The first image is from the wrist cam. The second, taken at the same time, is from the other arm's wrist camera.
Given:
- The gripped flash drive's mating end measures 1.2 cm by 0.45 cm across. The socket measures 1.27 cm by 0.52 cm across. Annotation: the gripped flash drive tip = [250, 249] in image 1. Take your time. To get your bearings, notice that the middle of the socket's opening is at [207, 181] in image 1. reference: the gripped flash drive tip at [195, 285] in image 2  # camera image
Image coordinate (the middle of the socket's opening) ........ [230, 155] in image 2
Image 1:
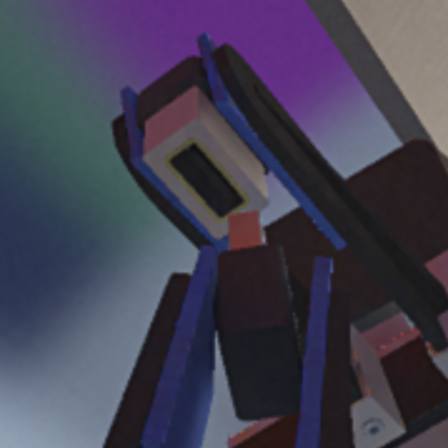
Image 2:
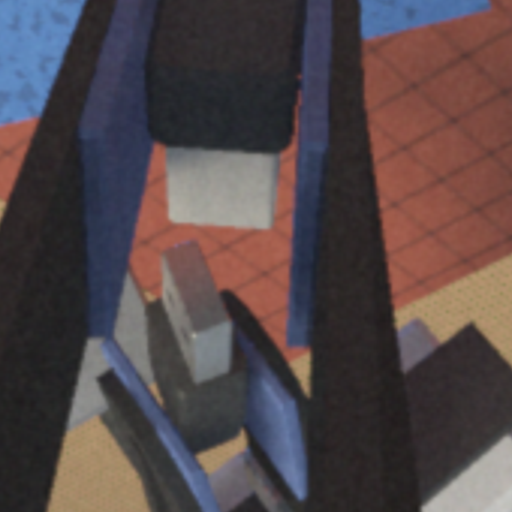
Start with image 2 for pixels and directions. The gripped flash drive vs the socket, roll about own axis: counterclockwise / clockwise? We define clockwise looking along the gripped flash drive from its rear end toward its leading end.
Clockwise

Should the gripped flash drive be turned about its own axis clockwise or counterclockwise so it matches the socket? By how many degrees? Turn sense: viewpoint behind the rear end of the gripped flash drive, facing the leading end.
27° counterclockwise

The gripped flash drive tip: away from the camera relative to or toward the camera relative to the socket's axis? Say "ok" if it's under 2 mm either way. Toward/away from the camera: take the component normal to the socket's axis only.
Toward

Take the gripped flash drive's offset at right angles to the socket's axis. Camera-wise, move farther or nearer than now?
Farther

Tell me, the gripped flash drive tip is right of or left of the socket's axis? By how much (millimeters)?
4 mm left

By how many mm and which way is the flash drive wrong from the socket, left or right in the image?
4 mm left

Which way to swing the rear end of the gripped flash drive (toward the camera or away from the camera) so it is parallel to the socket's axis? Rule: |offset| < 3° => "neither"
neither

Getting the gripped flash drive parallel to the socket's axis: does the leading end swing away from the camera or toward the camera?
Away

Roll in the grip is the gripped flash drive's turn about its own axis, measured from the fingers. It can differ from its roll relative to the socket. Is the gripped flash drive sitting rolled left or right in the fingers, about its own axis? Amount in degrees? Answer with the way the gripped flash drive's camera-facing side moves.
13° left

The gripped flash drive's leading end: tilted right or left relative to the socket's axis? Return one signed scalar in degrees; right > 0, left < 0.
0

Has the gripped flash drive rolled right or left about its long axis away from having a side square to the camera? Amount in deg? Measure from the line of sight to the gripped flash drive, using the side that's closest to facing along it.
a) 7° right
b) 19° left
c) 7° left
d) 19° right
d
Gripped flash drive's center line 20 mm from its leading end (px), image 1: [258, 324]
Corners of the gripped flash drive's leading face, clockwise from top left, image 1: [227, 214], [259, 208], [273, 282], [242, 288]
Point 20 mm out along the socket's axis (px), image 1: [211, 245]
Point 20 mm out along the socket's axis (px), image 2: [229, 260]
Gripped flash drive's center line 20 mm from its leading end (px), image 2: [196, 366]
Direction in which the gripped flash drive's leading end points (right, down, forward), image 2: [0.11, -0.69, -0.71]
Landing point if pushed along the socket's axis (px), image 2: [192, 187]
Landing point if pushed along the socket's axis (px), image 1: [243, 190]
